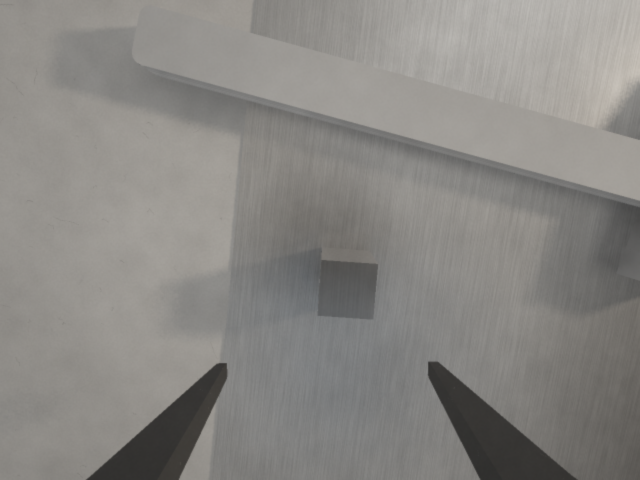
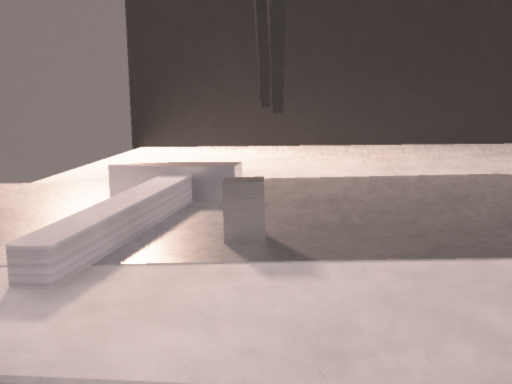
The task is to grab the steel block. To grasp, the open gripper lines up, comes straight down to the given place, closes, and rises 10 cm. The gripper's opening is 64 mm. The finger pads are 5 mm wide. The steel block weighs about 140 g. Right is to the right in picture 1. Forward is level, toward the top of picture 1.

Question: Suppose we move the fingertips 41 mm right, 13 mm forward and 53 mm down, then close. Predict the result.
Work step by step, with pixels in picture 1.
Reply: Open fingertips: (346, 288) and (494, 287)
Their height above the table: 21 mm
Way in: a finger hits the steel block at (348, 301).
Answer: A finger hits the steel block on the way in.

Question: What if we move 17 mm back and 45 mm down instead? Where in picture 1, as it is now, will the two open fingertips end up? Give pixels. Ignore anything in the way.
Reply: (251, 363) and (401, 362)
